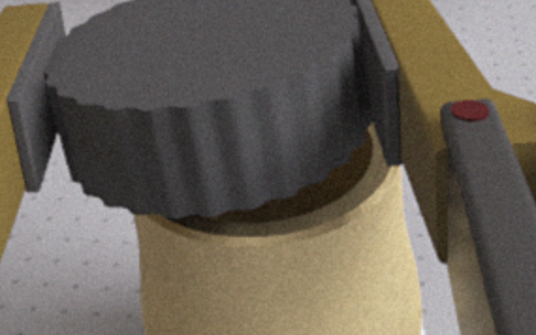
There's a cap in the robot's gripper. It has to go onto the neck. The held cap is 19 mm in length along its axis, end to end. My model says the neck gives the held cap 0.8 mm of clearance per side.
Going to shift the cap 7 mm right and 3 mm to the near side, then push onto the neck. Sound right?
Not yet. Swing the cap's rear end 2.6 deg right and 4.8 deg to the near side, pivoting on its leading end. Then make that move, and guide it straight on.
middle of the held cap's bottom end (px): (215, 126)
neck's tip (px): (258, 148)
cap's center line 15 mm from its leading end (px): (200, 52)
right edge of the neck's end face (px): (389, 132)
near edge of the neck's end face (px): (274, 236)
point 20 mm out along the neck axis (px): (245, 52)
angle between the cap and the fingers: 92.8 deg
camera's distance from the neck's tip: 16.2 cm
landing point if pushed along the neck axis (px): (218, 145)
